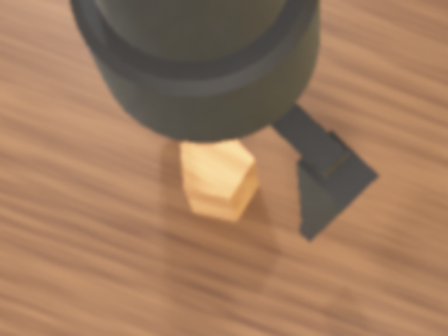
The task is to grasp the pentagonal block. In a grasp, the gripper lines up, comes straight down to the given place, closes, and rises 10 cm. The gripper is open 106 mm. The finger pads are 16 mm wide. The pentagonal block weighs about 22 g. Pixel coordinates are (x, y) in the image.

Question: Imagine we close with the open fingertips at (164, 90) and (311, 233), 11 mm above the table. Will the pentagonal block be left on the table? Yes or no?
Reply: No
